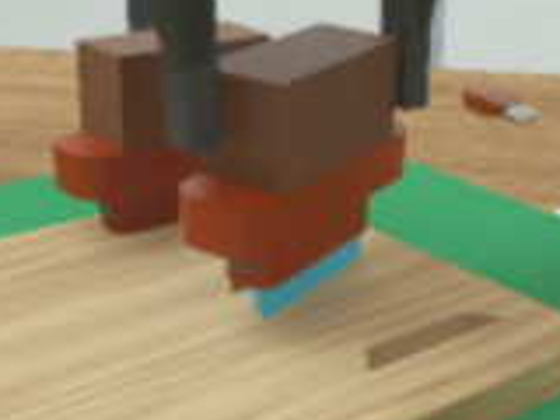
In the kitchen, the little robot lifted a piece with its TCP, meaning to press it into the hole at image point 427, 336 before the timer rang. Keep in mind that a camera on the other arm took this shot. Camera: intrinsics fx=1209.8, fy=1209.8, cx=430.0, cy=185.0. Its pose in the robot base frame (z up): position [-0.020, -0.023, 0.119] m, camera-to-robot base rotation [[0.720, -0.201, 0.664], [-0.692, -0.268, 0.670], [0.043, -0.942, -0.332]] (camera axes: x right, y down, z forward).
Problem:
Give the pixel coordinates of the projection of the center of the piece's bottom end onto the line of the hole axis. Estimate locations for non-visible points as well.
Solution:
(427, 332)

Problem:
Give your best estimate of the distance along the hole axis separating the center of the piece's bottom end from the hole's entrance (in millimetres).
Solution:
0.9 mm

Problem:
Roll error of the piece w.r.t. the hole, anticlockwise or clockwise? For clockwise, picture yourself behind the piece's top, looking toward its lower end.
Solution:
anticlockwise

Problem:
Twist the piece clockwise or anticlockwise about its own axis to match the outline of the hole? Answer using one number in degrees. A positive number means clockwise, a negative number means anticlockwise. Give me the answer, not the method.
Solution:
17

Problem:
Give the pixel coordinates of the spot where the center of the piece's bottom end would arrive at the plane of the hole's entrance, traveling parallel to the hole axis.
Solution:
(299, 287)

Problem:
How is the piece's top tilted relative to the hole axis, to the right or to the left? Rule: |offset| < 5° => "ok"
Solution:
ok

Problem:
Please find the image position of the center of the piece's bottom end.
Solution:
(299, 283)

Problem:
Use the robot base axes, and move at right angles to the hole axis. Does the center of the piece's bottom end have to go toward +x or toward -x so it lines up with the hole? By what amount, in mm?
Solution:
+x, 4.6 mm

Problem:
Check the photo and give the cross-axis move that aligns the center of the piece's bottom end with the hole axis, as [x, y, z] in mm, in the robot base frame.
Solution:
[4.6, -29.8, 0.0]

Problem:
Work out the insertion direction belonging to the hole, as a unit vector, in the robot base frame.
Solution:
[0.00, 0.00, -1.00]

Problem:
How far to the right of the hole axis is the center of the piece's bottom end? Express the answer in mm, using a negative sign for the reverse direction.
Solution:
-23.1

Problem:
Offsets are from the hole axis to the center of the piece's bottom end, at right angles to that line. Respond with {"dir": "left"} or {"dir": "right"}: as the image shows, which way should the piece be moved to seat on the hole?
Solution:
{"dir": "right"}

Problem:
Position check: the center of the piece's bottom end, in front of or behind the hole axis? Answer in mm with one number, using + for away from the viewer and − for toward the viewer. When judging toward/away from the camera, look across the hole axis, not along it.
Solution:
19.3

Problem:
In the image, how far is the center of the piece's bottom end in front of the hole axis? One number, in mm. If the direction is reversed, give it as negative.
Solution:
-19.3

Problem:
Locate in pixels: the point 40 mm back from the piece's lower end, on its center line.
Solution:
(302, 78)
